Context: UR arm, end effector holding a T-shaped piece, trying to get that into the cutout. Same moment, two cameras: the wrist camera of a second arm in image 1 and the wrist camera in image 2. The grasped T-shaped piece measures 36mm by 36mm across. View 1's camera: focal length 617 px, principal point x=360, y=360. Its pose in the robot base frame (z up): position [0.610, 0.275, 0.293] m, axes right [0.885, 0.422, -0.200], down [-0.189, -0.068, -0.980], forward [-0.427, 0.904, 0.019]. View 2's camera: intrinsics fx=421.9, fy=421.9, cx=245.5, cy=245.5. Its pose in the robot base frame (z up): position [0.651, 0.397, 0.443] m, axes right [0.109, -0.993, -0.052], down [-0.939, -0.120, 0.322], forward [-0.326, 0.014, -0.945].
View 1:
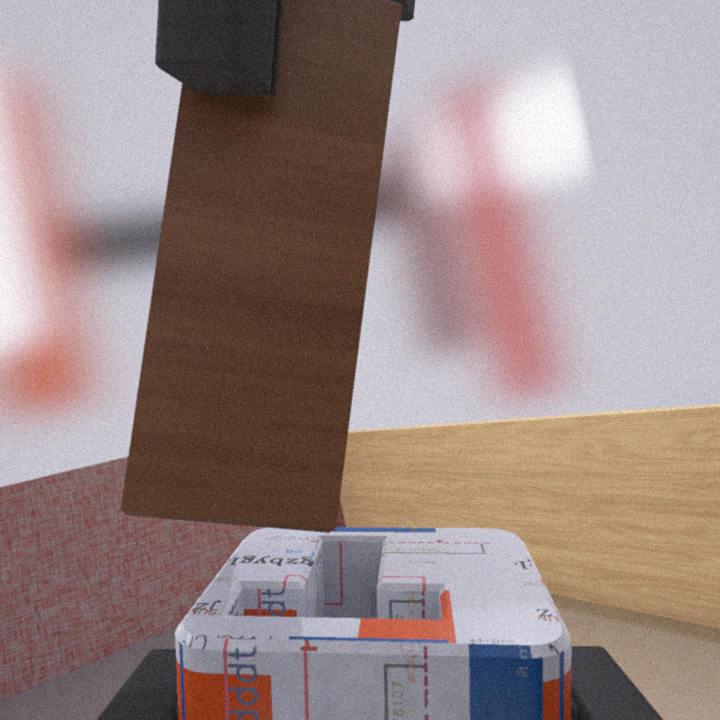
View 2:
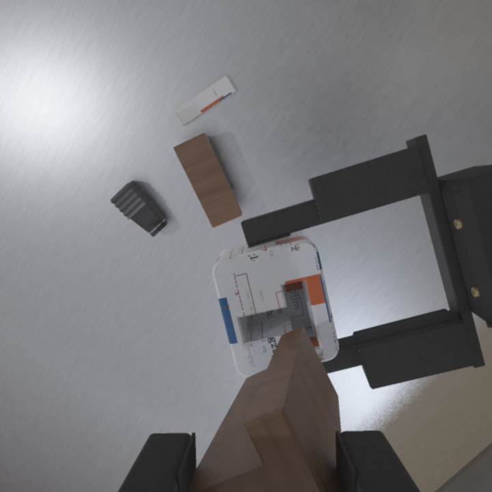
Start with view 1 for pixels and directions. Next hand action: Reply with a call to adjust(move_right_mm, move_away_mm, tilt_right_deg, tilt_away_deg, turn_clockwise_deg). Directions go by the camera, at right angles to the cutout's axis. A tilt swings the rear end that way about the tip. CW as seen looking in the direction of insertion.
adjust(20.9, -5.7, -9, -6, 14)
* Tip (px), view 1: x=233, y=504
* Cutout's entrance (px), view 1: x=343, y=570
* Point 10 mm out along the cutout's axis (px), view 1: x=342, y=519
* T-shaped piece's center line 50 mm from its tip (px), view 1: x=267, y=255
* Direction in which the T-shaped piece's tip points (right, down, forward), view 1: [-0.12, 0.99, -0.05]
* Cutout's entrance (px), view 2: x=277, y=323
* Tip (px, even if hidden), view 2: x=286, y=375
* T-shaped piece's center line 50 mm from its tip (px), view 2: x=273, y=420
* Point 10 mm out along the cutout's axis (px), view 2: x=278, y=329
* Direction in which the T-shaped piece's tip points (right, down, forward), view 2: [0.18, -0.03, 0.98]
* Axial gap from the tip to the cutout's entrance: 12.5 mm
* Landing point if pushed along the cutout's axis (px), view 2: x=284, y=364
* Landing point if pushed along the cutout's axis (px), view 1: x=236, y=566
